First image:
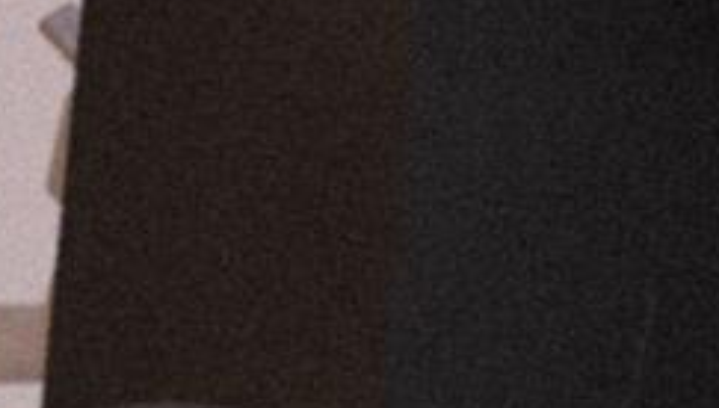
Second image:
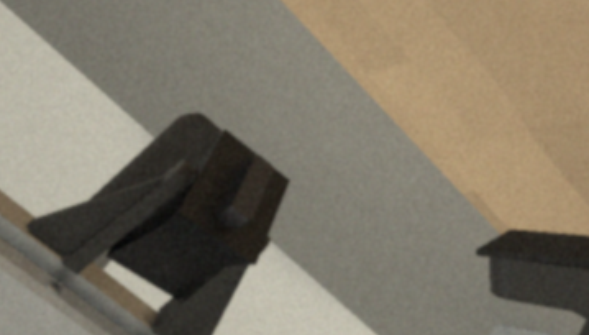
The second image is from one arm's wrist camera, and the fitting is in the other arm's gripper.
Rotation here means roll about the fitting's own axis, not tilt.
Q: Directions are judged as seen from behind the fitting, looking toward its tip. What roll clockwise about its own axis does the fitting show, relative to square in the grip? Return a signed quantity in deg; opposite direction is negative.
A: 7
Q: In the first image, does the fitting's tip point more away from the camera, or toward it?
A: away
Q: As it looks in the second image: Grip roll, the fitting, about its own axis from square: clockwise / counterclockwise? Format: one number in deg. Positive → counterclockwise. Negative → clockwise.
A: 7
